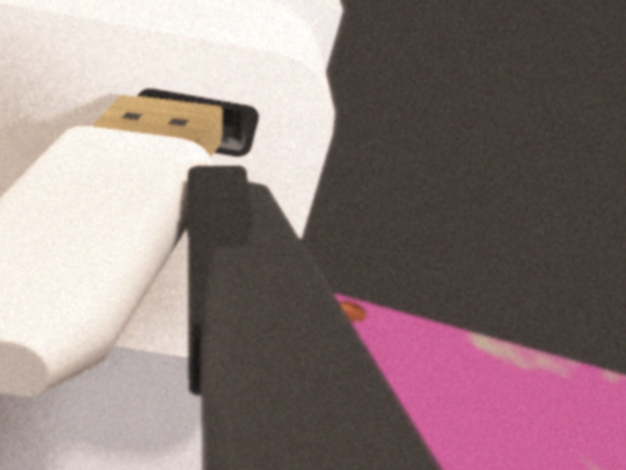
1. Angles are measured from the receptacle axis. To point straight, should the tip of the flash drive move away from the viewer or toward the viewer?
toward
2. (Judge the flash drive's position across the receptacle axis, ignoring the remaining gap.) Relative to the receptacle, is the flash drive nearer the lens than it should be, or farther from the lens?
Nearer
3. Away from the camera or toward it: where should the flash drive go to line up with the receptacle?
Away from it
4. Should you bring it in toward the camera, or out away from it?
Out away from it
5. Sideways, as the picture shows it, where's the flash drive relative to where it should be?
Too far left
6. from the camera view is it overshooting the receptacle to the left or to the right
to the left
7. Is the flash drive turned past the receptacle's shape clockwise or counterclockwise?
counterclockwise
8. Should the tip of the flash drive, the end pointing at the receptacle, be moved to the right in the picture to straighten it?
No
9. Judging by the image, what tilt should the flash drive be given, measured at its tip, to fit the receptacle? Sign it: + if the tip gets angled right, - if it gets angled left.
-17°
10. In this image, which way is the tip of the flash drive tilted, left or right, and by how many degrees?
Right, 17 degrees
